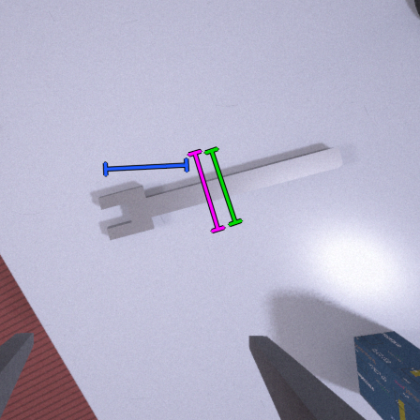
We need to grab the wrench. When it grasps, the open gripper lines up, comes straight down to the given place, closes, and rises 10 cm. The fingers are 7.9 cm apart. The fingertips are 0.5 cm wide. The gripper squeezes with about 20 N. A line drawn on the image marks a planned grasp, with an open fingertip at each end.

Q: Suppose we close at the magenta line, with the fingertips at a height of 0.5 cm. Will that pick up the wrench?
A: Yes
